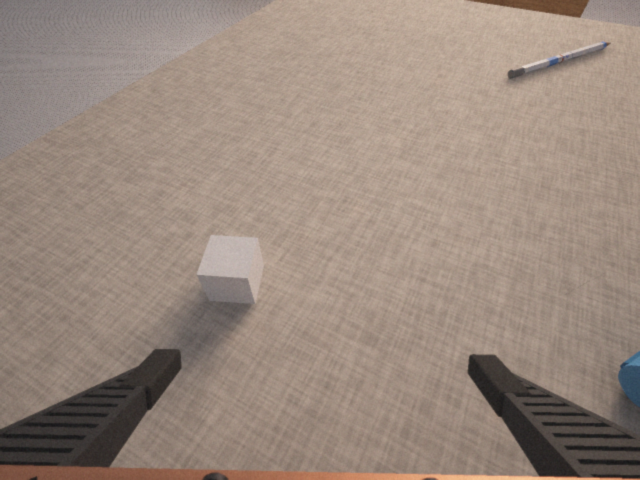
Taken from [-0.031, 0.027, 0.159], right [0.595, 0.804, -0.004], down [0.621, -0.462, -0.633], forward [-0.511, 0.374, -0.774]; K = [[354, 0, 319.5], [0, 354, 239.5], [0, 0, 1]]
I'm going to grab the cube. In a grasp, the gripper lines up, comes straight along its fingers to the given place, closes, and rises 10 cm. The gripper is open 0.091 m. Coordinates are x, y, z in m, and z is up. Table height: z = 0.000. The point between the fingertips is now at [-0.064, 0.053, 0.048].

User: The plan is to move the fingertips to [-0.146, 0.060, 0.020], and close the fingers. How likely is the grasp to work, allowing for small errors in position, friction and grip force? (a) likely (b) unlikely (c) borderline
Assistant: a

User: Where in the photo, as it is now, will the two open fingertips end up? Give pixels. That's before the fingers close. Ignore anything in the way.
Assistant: [147, 241] and [326, 244]

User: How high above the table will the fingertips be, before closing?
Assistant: 0.020 m
